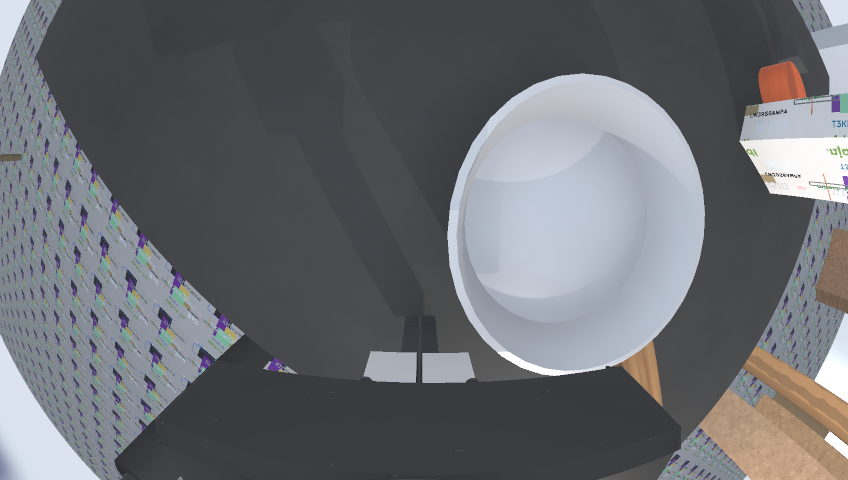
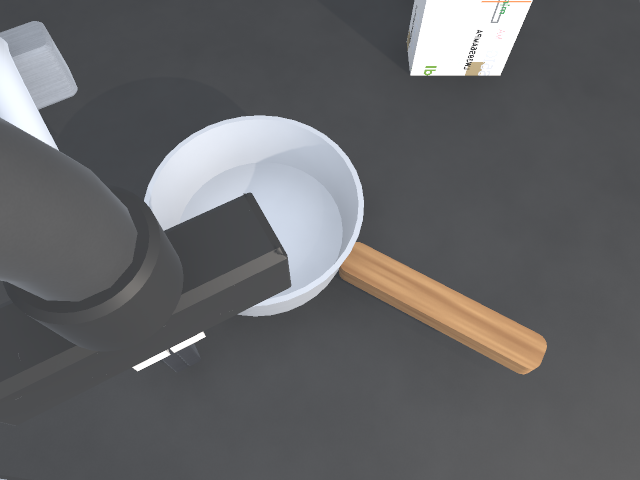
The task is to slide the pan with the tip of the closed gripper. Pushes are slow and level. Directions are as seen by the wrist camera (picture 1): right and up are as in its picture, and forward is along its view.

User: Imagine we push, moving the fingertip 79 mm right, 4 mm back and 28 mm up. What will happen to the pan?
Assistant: It slides, and turns counterclockwise by about 15° (seen from above).
